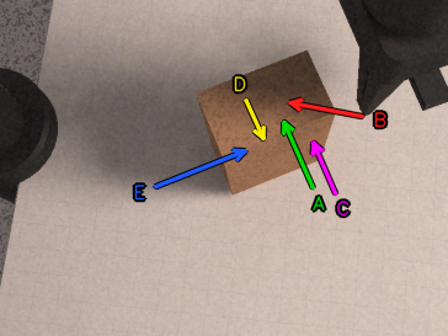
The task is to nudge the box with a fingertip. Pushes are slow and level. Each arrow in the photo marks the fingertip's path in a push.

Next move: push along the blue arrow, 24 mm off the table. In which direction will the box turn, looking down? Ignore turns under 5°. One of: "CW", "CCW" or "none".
none
